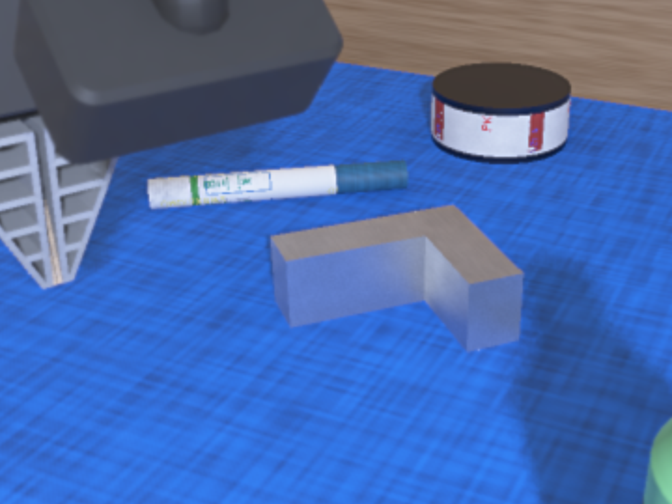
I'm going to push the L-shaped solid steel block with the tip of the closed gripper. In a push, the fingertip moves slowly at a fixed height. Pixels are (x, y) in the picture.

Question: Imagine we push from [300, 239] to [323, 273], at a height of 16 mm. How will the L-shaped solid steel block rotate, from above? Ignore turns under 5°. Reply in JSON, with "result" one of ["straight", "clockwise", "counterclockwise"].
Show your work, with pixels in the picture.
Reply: In the picture, it goes mostly down.
The center of mass is at [407, 271].
The push's line passes left of the center of mass.
Pushing down, left of the center of mass, turns it counterclockwise.
Answer: {"result": "counterclockwise"}
